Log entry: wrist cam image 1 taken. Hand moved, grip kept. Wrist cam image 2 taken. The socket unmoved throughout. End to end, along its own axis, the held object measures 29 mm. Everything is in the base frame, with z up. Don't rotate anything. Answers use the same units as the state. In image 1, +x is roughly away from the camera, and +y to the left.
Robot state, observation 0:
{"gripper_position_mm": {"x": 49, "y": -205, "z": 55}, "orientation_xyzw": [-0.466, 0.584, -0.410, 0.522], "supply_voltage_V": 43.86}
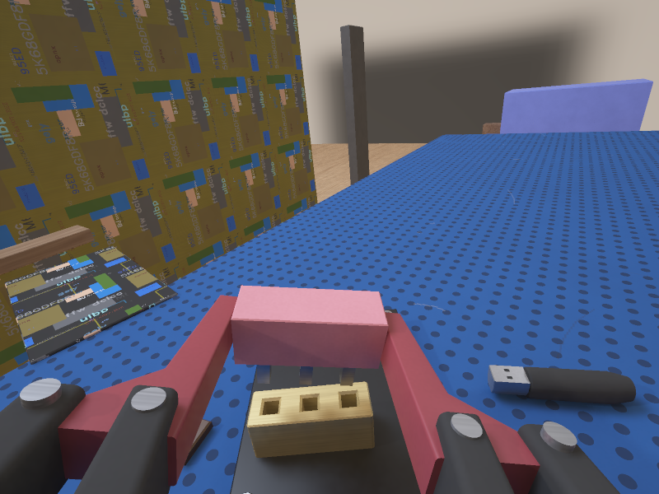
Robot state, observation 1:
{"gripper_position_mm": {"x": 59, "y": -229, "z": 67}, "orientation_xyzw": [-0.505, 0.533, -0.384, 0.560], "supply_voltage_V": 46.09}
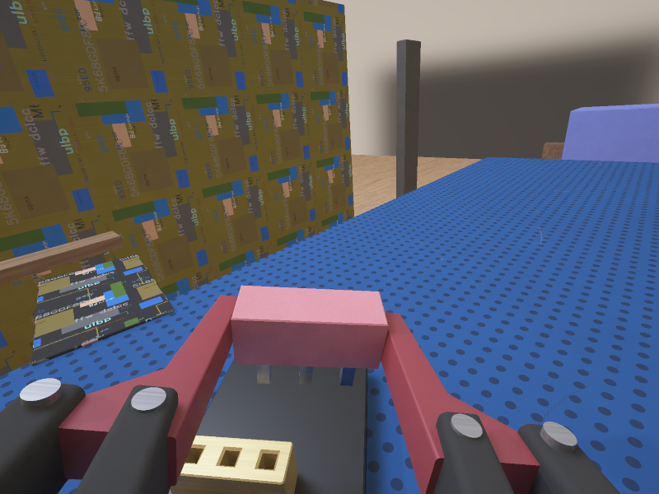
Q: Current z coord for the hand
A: 67
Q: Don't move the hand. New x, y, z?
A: {"x": 59, "y": -229, "z": 67}
